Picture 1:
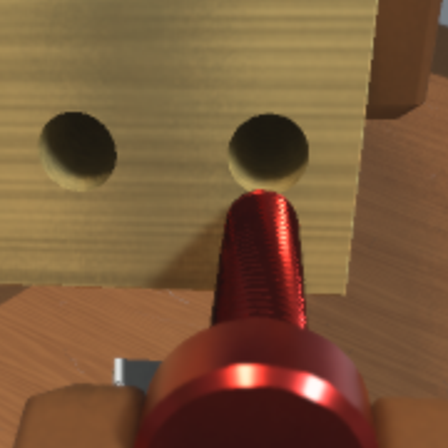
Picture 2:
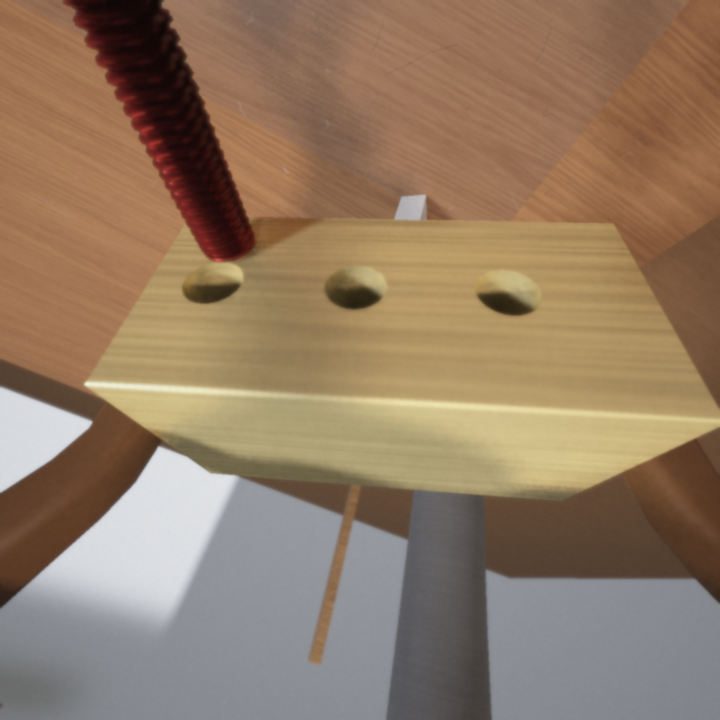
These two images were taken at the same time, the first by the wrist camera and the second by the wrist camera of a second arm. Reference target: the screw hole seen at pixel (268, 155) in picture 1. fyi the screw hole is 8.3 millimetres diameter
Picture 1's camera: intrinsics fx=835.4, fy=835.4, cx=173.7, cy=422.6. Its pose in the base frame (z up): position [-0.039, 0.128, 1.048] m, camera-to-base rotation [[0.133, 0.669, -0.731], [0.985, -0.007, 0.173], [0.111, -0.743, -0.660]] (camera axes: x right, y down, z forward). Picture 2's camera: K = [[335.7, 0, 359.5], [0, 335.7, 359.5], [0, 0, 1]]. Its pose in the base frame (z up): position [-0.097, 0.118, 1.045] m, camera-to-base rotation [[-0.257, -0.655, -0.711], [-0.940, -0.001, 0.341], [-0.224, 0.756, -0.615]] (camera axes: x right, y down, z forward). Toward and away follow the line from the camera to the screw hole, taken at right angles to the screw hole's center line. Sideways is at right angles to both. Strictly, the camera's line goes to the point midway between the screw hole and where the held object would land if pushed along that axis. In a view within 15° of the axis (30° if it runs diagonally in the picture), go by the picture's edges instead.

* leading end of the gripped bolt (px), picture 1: (261, 224)
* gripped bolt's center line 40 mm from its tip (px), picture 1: (255, 433)
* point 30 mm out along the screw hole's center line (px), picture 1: (261, 288)
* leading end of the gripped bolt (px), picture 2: (229, 245)
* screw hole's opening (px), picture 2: (212, 281)
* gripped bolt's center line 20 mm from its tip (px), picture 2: (151, 77)
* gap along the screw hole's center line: 1 mm
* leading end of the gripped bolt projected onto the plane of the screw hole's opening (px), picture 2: (231, 248)
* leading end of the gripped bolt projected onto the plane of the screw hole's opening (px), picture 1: (261, 223)
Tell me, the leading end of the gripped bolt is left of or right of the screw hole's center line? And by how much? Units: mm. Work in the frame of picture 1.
0 mm
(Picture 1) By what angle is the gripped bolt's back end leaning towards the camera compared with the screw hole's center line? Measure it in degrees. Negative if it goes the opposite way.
3
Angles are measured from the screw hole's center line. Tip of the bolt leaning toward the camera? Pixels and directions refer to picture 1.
No
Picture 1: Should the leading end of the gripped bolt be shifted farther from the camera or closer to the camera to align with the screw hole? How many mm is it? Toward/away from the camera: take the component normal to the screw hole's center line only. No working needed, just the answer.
closer, 7 mm
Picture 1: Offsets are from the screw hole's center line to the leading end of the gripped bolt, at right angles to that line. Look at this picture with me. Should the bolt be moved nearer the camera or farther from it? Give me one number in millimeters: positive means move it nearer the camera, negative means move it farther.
+7 mm
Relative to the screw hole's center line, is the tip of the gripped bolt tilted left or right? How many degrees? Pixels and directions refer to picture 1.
left, 1 degree
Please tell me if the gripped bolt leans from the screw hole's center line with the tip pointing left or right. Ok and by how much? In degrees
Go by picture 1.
left, 1 degree
